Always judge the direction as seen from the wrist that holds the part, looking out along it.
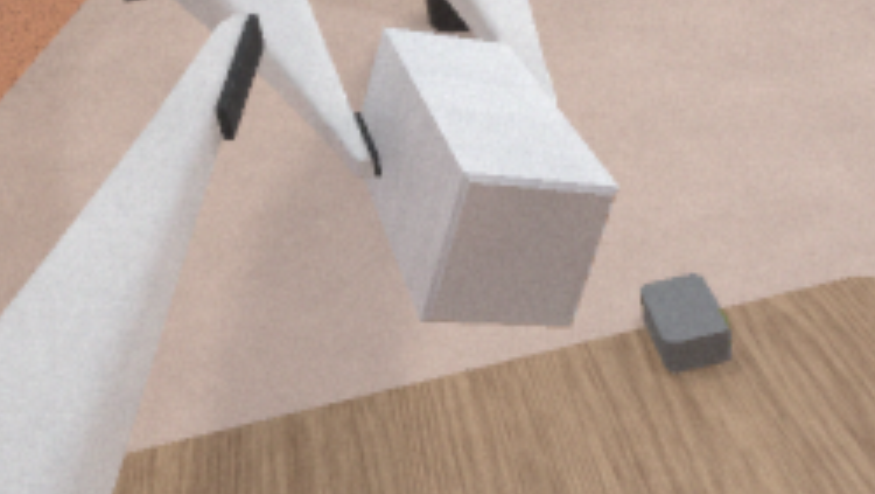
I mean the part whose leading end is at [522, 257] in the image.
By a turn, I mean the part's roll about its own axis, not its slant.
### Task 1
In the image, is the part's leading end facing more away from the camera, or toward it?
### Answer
Toward
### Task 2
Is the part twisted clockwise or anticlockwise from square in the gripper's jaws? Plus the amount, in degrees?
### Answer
Anticlockwise, 23 deg
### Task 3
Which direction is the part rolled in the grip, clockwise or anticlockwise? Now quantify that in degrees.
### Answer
Anticlockwise, 23 deg
